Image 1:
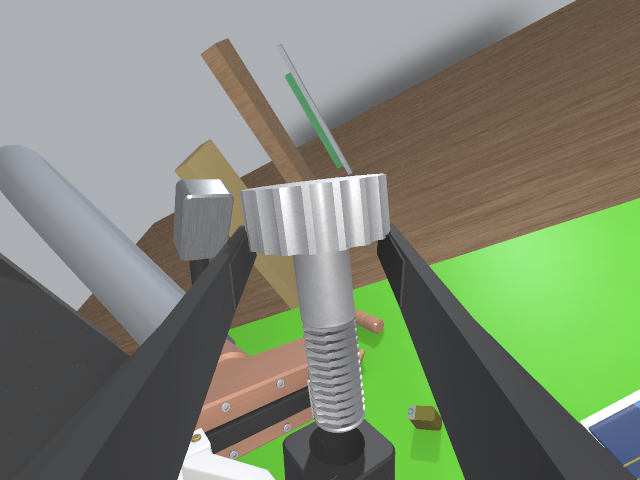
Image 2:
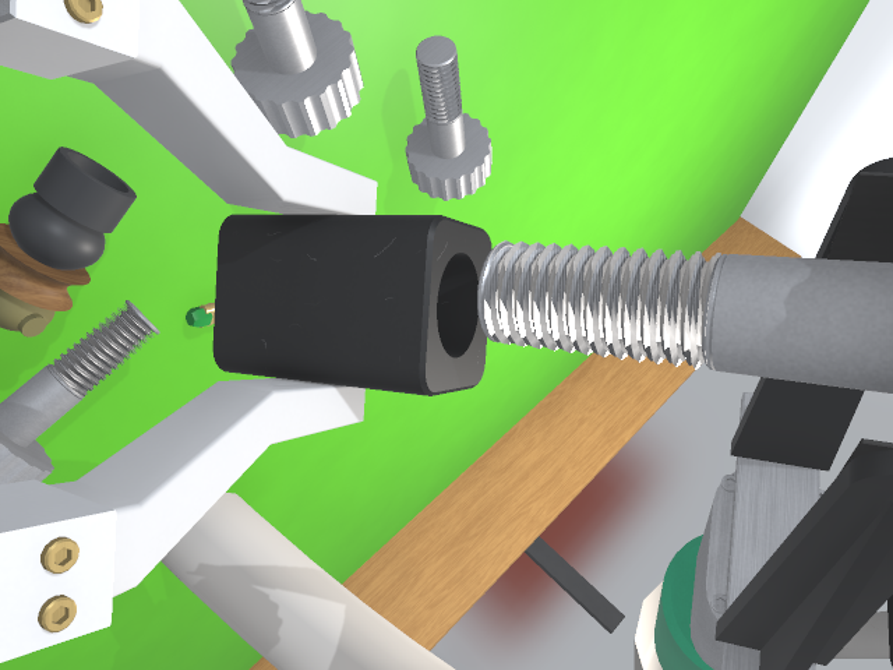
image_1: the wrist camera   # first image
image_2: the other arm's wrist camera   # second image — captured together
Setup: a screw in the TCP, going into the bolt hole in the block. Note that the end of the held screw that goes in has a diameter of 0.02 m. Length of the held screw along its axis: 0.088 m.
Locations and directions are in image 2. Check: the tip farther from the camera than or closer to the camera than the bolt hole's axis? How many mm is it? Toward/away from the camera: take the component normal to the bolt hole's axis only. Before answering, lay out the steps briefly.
Image 2: tip at [498, 292], bolt hole at [459, 305]
Image 1: tip at [339, 415], bolt hole at [336, 441]
Let g be the gap along the axis, d the offset away from image 2's camera, and s the offset downward in image 2
s ≈ -3.0 mm
In image 2 it looks 7.4 mm out along the axis: 0.92 g + 0.4 d = 7.4
In image 1 it looks 8.7 mm out along the axis: 0.73 g - 0.55 d - 0.41 s = 8.7
Solving: g = 8.8 mm, d = -1.8 mm
=> 1.8 mm closer
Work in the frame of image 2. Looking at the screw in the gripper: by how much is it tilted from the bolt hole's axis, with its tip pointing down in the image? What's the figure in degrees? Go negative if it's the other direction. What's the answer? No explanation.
-2
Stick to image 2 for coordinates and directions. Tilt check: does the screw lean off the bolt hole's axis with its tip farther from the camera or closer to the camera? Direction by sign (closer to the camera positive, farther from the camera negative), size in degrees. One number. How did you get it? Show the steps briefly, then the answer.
If it were straight, the screw would be seen about 69° from end-on
It's seen about 65° from end-on
Its rear end leans 69 - 65 = 4° closer to the camera, so its tip points farther from the camera
=> -4
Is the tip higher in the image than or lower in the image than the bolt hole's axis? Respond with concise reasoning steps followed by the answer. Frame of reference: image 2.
Tip at [498, 292], bolt hole at [459, 305]
Gap along the axis ≈ 8.9 mm
Pushed straight in, it lands at [456, 290]
Its miss has a component of 15.3 px up in the image
Scale that way ≈ 5.06 px/mm
Offset = 15.3 / 5.06 = 3.0 mm
=> Higher
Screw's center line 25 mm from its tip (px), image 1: [332, 354]
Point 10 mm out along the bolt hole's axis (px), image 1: [336, 419]
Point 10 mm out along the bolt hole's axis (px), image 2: [506, 308]
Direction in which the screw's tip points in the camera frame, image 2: [-0.87, -0.11, 0.48]
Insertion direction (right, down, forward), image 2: [-0.91, -0.07, 0.41]
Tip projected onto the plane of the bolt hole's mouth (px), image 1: [340, 435]
